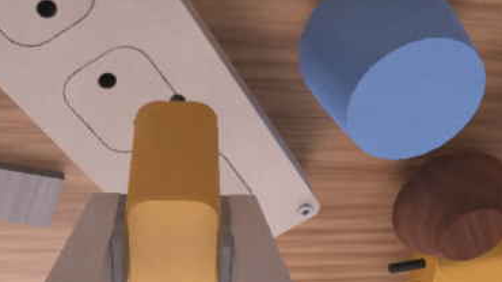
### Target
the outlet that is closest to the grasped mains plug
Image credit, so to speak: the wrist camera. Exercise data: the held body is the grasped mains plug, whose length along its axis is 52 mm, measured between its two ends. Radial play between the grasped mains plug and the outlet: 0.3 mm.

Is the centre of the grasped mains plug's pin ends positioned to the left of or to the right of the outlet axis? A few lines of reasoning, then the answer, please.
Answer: Tip at (177, 128), outlet at (125, 102)
Gap along the axis ≈ 25.6 mm
Pushed straight in, it lands at (163, 78)
Its miss has a component of 42.3 px right
Scale that way ≈ 3.32 px/mm
Offset = 42.3 / 3.32 = 12.7 mm
Answer: Right

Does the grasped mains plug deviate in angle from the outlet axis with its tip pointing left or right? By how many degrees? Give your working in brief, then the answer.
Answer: Tip at (177, 128)
50 mm back along its center line: (173, 258)
If it were straight, that would be at (214, 257)
The difference has a component of 40.7 px left
At about 4.39 px/mm, that's 40.7 / 4.39 = 9.3 mm
Its tail end leans asin(9.3 / 50) = 11° that way, so its tip points right
Answer: Right, 11 degrees

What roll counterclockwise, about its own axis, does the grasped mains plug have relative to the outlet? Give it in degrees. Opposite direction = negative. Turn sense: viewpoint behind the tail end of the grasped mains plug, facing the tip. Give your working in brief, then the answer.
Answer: Across its tip, its midline runs from (170, 128) to (185, 129)
Matched to the outlet, that would run from (171, 132) to (184, 125)
So it's rolled about 32° clockwise
Answer: -32

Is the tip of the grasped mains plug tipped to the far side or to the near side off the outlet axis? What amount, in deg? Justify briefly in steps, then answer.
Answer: If it were straight, the grasped mains plug would be seen about 37° from end-on
It's seen about 36° from end-on
Its tail end leans 37 - 36 = 1° to the near side, so its tip points to the far side
Answer: Far side, 1 degree

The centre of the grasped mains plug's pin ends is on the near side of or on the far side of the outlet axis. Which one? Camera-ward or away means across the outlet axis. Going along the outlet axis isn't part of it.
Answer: Near side

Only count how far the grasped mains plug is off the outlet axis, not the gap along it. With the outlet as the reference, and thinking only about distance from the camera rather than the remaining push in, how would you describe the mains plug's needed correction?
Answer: Further from the camera
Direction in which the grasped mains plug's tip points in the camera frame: [-0.01, -0.67, 0.74]
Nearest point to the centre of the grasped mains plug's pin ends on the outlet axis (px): (136, 153)
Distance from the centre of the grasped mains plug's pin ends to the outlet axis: 13.7 mm
